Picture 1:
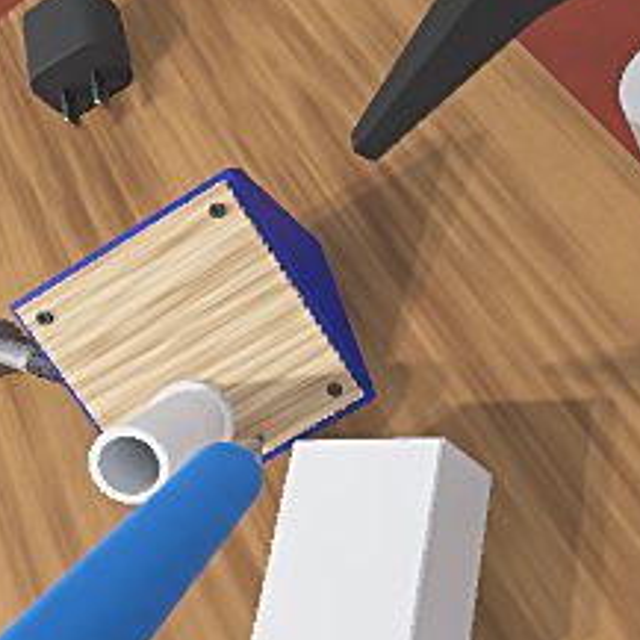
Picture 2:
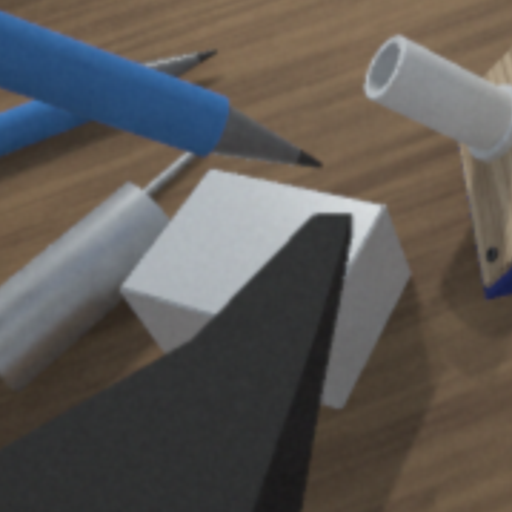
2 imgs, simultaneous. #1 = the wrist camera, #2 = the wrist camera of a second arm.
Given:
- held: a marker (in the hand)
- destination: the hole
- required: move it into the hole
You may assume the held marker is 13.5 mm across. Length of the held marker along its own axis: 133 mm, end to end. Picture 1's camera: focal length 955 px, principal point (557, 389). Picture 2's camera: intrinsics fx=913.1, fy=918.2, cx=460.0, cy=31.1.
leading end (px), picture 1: (261, 437)
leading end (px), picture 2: (321, 165)
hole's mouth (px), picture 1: (129, 465)
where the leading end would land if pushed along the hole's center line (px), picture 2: (372, 187)
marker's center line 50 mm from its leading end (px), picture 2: (105, 87)
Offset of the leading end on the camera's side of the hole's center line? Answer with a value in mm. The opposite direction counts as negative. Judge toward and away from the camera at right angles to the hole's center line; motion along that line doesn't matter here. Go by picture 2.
23.3
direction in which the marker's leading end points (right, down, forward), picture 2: [0.79, 0.38, 0.48]
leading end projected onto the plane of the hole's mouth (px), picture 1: (279, 420)
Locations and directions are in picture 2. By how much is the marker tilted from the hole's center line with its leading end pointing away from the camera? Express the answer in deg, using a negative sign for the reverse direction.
1
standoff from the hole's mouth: 13.9 mm
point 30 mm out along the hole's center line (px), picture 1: (62, 512)
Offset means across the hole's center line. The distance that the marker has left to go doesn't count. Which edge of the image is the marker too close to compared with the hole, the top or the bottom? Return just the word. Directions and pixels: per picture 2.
bottom
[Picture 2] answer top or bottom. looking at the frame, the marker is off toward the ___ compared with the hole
bottom
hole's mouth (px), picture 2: (384, 66)
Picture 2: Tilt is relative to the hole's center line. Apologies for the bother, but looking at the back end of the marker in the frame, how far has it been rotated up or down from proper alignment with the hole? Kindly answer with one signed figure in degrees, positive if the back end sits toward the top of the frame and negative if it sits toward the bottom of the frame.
-3°
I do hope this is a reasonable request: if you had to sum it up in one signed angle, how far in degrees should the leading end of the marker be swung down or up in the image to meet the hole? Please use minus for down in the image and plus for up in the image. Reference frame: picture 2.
-3°
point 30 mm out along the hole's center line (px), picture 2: (283, 16)
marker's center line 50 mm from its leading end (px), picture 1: (182, 525)
